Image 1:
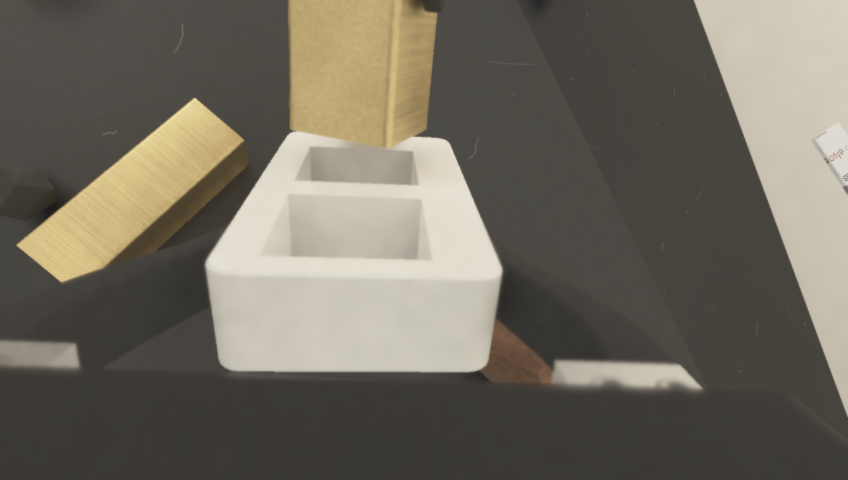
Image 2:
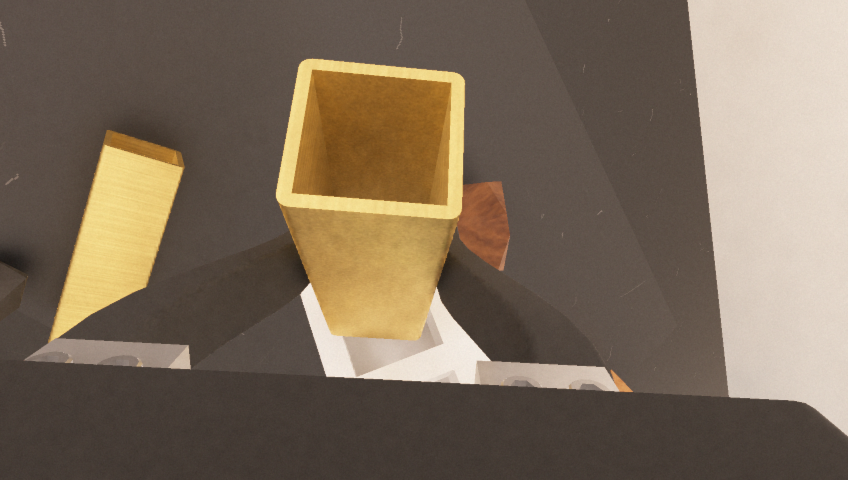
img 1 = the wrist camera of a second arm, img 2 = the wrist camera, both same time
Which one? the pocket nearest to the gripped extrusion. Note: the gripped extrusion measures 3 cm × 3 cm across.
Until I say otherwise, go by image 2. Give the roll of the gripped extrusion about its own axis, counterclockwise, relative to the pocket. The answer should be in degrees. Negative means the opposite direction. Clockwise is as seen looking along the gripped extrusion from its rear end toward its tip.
-24
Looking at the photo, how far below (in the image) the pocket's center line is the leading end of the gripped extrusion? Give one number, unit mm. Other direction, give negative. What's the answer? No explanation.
-5.9
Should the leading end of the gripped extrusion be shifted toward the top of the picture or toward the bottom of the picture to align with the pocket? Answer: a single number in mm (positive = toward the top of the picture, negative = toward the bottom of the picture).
-5.9
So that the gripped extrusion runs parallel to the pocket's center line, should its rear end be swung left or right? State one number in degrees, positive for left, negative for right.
1
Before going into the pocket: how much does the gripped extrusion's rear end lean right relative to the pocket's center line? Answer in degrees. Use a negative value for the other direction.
1
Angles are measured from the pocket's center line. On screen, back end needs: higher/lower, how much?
Lower, 2°
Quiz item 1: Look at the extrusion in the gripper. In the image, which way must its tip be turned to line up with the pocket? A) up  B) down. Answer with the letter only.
A
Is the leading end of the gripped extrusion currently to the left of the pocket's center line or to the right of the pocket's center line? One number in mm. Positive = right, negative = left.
-2.1
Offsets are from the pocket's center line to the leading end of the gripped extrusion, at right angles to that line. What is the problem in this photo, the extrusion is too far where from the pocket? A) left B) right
A
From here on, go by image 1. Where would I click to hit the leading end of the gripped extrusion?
(361, 129)
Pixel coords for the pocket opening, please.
(360, 164)
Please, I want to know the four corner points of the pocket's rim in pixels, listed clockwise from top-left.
(310, 146), (412, 151), (419, 185), (294, 180)
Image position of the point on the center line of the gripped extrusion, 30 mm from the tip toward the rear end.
(366, 14)
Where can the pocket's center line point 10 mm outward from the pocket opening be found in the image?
(360, 129)
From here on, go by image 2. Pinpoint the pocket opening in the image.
(384, 317)
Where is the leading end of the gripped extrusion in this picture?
(378, 294)
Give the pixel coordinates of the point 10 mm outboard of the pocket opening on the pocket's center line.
(384, 310)
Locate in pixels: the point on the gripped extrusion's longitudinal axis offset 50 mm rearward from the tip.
(377, 234)
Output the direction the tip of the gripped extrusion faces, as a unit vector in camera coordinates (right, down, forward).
[-0.09, 0.38, 0.92]
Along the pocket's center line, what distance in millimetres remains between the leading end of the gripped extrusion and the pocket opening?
8.5 mm
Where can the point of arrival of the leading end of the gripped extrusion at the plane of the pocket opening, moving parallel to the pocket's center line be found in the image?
(379, 300)
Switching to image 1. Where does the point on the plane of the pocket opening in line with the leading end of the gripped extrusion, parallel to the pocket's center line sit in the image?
(361, 157)
